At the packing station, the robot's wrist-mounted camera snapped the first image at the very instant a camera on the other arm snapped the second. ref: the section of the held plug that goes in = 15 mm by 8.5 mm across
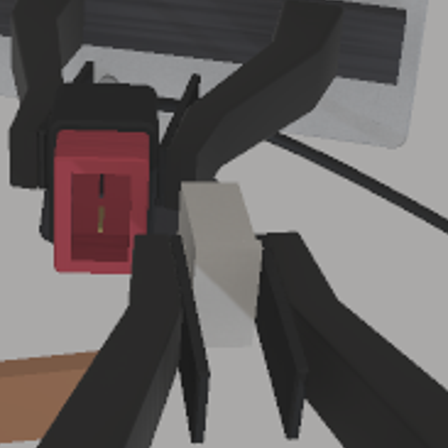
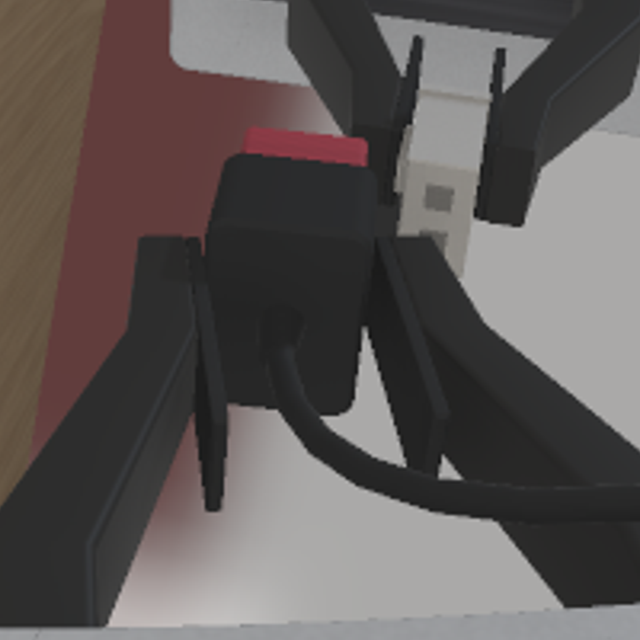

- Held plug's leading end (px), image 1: (206, 224)
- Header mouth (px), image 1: (100, 218)
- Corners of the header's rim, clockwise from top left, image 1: (70, 173), (131, 174), (128, 262), (70, 260)
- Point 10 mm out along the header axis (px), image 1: (98, 254)
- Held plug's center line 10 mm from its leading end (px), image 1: (215, 260)
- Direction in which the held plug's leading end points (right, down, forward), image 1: [-0.07, -0.54, 0.84]
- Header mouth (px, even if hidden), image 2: (300, 208)
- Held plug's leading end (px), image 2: (435, 220)
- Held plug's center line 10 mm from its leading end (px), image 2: (442, 180)
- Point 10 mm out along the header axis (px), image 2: (306, 167)
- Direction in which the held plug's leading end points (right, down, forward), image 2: [-0.26, 0.51, -0.82]
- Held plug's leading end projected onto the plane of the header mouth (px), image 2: (435, 222)
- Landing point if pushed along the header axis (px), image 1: (205, 222)

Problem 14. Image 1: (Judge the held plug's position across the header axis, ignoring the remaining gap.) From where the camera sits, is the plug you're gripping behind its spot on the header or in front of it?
Behind

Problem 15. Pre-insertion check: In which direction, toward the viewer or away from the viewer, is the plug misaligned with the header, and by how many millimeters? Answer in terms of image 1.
Away from the viewer, 0.9 mm

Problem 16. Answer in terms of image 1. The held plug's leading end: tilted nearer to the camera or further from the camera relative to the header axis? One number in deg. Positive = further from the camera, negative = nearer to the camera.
0

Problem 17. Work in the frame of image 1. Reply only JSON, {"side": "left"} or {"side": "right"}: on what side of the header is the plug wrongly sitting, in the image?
{"side": "right"}

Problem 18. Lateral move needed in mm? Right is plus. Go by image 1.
-16.0 mm

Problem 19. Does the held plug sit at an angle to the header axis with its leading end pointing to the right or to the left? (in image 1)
Left

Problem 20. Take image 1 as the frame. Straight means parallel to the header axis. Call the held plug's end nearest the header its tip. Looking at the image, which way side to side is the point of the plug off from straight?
Left

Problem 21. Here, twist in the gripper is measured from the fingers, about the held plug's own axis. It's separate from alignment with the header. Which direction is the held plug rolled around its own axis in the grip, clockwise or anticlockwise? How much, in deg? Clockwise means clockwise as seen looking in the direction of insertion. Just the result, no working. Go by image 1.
0 degrees

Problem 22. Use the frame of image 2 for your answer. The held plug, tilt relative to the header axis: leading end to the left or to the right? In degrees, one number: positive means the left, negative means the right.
+5
